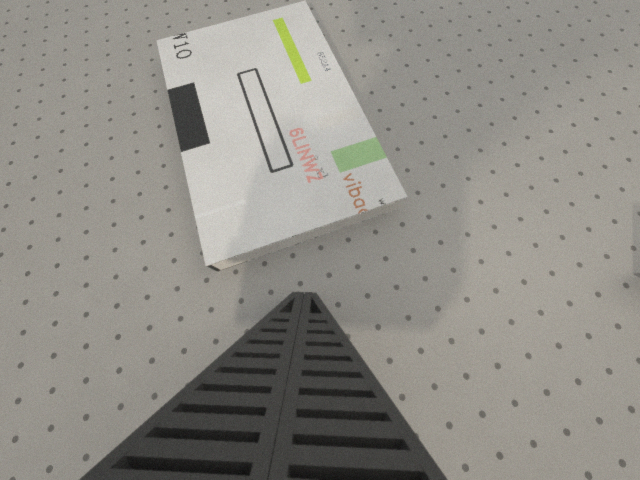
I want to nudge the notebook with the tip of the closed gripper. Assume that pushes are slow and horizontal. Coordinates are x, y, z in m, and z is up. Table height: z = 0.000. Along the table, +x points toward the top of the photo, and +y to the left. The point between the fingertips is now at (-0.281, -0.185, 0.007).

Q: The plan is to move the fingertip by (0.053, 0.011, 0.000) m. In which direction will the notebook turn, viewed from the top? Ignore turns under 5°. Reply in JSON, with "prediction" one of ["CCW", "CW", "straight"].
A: {"prediction": "straight"}

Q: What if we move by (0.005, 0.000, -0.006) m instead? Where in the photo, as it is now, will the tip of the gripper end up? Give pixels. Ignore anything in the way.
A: (306, 293)
